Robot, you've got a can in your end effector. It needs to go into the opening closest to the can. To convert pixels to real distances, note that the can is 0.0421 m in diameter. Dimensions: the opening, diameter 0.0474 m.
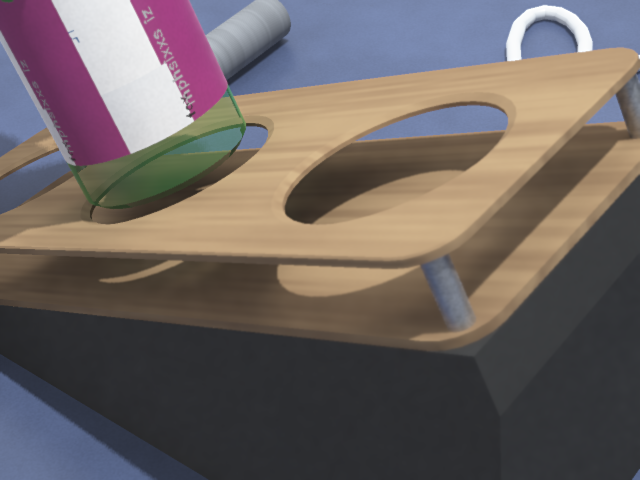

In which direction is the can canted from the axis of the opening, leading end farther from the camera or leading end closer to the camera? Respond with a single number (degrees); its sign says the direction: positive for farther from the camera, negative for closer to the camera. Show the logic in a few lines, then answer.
If it were straight, the can would be seen about 74° from end-on
It's seen about 72° from end-on
Its rear end leans 74 - 72 = 2° closer to the camera, so its leading end points farther from the camera
=> 2

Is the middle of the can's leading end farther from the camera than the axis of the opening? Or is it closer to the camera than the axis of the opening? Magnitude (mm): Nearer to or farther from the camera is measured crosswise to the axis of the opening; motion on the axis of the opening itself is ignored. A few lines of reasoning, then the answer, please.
Leading end at (169, 166), opening at (176, 167)
Gap along the axis ≈ 0.9 mm
Pushed straight in, it lands at (171, 169)
Its miss has a component of 0.9 px farther from the camera
Scale that way ≈ 1.14 px/mm
Offset = 0.9 / 1.14 = 0.8 mm
=> Farther, 0.8 mm

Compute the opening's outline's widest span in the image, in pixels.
197 px

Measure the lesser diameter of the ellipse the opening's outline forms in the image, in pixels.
54 px

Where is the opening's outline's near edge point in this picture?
(190, 193)

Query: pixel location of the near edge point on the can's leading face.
(181, 189)

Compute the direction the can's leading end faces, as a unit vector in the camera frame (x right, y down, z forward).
[0.38, 0.83, 0.41]

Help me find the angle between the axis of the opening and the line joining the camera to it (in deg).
74°

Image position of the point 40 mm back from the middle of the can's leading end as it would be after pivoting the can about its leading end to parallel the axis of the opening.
(91, 14)
